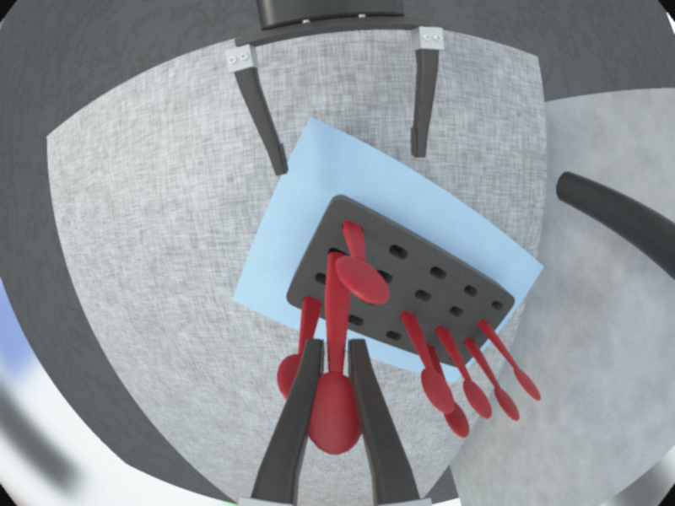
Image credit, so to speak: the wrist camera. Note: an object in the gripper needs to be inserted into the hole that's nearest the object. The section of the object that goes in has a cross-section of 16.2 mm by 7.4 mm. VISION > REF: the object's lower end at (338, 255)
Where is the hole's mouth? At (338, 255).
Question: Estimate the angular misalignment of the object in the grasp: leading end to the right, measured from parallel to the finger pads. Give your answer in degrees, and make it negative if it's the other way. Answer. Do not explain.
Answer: 1

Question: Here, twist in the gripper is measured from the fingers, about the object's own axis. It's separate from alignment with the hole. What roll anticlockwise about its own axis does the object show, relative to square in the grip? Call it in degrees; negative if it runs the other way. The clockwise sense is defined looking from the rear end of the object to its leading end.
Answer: -15

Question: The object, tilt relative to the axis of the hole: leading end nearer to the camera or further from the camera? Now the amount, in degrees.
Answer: nearer, 12°

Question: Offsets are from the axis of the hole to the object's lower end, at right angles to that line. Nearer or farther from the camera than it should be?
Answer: nearer

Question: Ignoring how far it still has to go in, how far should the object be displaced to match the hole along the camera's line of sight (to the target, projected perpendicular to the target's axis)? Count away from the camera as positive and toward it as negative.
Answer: +2 mm

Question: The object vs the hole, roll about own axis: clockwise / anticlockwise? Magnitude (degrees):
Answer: anticlockwise, 12°

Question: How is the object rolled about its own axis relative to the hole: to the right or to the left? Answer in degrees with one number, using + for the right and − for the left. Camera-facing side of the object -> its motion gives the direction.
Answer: -12
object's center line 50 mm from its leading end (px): (337, 297)
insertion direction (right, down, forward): [0.00, -0.34, 0.94]
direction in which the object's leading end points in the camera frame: [0.02, -0.53, 0.85]
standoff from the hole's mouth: 6 mm
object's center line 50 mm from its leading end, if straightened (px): (338, 282)
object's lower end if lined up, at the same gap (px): (338, 257)
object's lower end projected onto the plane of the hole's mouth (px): (338, 252)
